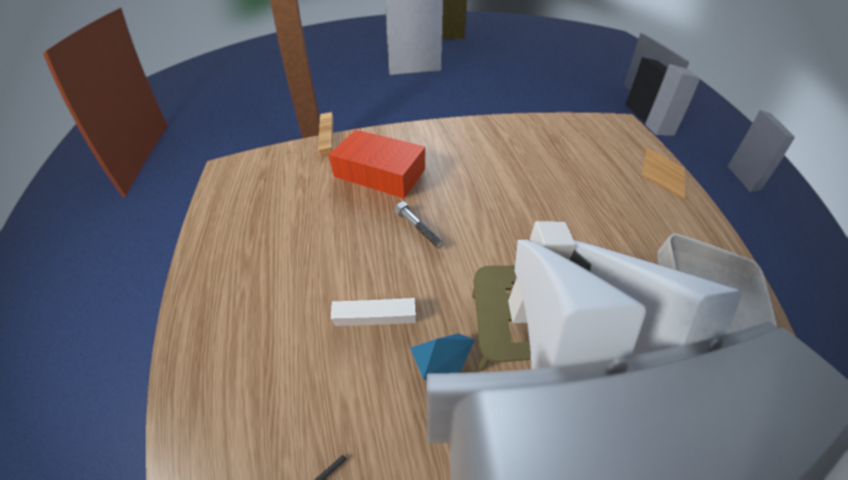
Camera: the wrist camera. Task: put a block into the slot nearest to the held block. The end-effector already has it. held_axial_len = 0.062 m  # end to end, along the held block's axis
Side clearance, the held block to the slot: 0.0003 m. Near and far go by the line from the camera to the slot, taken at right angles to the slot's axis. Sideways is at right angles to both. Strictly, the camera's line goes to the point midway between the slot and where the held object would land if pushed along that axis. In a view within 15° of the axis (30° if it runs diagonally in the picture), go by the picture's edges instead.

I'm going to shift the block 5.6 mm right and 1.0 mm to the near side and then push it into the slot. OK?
Not yet. Tilt the block's rear end 4 degrees right and 7 degrees to the near side, pivoting on its tip. Then make that move, and slide it straight in.

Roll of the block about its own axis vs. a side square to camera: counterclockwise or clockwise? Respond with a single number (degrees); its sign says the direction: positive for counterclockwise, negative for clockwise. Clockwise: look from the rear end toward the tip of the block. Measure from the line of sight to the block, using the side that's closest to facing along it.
31

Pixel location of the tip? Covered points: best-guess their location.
[522, 311]

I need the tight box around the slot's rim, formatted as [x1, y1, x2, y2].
[508, 317, 535, 342]

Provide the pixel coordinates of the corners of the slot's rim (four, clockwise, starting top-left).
[508, 319], [532, 317], [535, 341], [511, 342]

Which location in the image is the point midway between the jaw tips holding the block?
[544, 254]

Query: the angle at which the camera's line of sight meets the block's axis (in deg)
37 degrees

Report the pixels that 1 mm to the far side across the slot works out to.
1.4

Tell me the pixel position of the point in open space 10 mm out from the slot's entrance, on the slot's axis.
[526, 323]

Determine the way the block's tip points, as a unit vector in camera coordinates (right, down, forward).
[-0.01, 0.72, 0.70]

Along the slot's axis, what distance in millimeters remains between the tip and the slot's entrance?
18.1 mm

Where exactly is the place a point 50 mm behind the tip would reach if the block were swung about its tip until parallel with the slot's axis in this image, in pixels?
[550, 263]

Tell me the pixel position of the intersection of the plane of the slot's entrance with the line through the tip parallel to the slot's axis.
[515, 324]
